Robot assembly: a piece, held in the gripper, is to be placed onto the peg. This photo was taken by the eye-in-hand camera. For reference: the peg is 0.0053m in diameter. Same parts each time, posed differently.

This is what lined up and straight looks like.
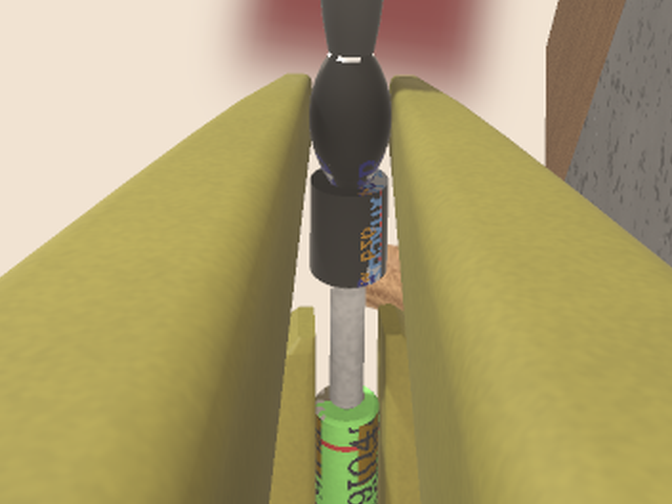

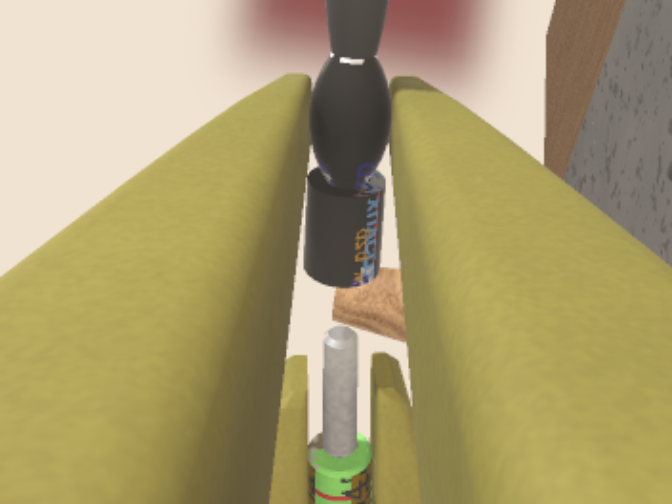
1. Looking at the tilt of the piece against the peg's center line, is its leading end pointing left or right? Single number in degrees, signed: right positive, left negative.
-2

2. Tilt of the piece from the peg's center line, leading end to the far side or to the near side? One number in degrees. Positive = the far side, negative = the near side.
0

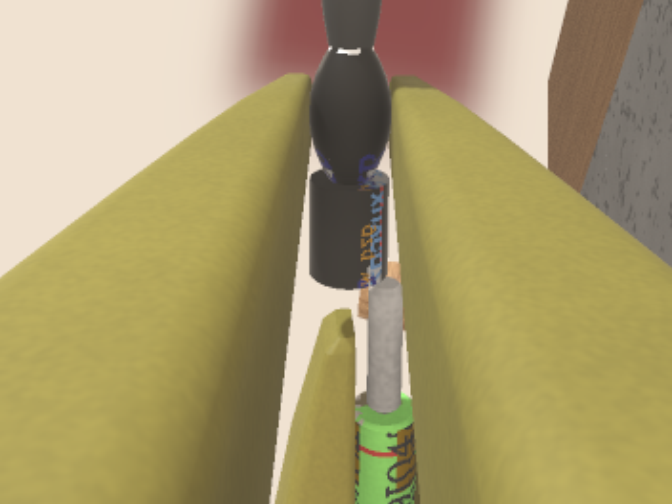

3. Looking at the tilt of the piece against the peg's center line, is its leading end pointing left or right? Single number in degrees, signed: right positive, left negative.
0

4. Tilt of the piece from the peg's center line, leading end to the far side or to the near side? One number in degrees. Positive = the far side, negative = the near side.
-3

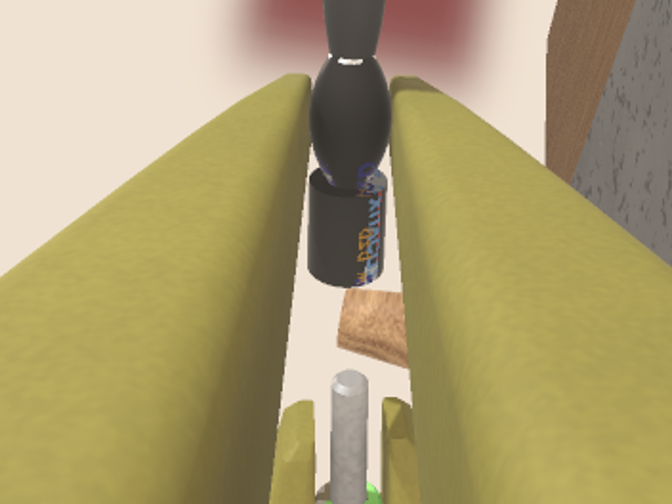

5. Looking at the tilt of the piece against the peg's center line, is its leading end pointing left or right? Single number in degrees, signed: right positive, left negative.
-1

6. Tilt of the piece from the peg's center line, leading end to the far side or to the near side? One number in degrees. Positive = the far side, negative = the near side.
1

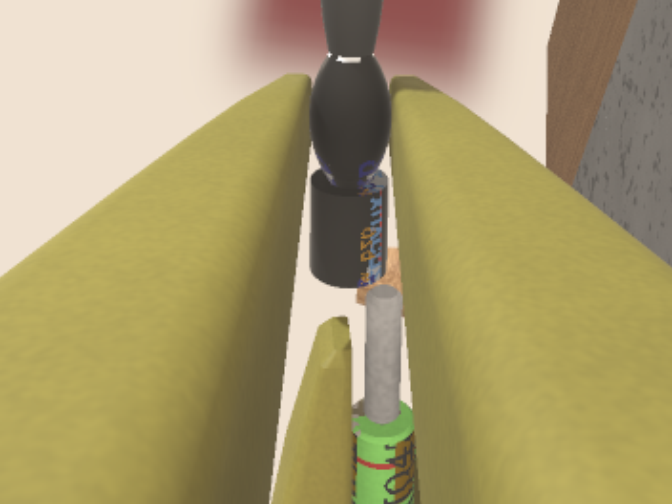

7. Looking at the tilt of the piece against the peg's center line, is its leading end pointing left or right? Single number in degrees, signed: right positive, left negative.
0

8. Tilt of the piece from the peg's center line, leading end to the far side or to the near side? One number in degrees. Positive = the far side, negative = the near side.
0

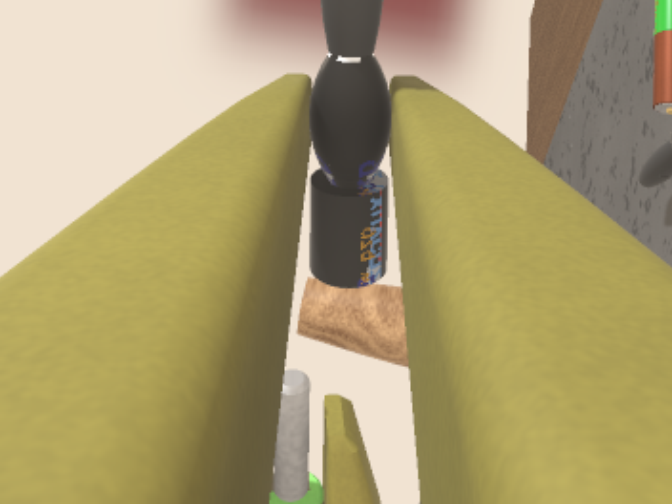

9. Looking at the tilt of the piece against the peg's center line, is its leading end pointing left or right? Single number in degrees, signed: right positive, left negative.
1

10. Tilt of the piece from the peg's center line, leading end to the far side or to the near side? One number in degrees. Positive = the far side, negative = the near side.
-2

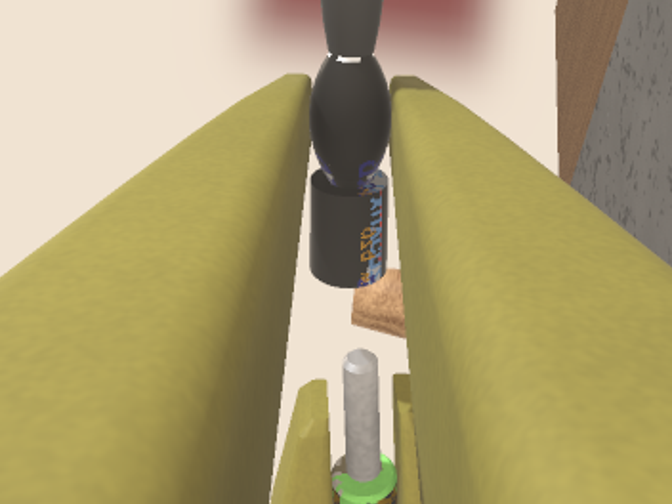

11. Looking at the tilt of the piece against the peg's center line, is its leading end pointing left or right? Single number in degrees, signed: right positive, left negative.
-2

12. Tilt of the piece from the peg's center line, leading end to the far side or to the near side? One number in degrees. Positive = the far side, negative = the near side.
-2
